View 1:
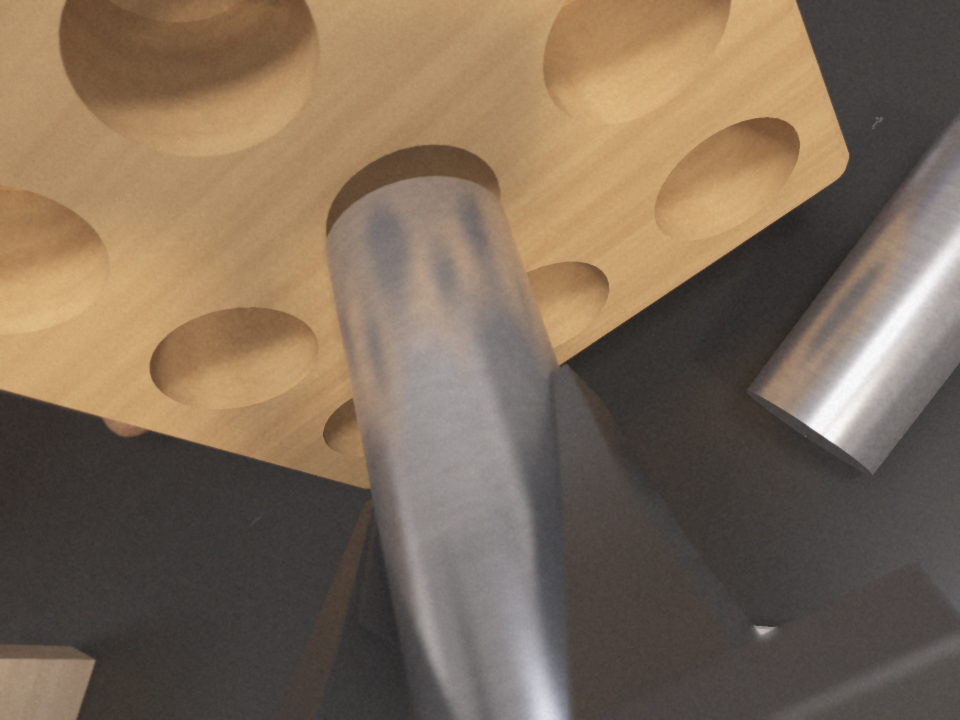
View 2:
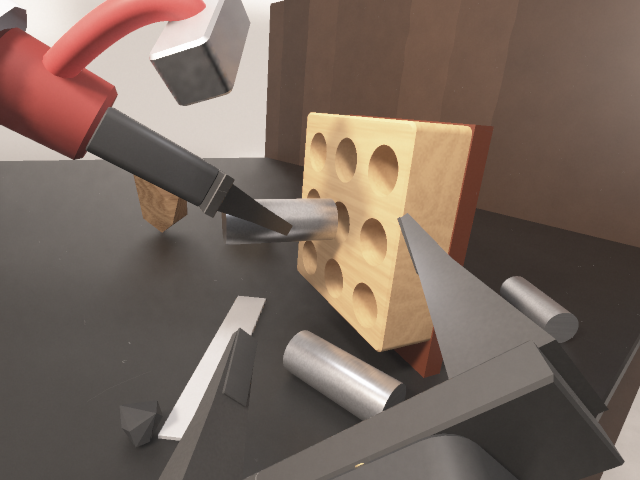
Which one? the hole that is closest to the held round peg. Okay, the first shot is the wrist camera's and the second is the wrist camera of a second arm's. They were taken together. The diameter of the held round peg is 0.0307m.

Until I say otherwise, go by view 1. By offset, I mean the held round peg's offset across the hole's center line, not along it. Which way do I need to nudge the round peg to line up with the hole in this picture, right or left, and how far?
Right, 1 mm
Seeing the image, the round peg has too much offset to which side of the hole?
The left
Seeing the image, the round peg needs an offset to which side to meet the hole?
The right
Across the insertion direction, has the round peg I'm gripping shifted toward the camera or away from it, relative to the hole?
It has shifted toward the camera.
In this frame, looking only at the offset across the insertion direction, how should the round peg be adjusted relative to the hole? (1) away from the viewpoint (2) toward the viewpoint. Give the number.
1
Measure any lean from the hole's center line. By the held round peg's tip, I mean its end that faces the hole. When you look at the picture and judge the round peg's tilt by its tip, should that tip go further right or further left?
The tip should go further left.
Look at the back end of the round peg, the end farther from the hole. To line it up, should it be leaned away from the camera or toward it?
Toward it
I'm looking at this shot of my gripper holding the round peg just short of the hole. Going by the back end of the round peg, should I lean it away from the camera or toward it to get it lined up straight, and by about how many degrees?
Toward the camera, 3°
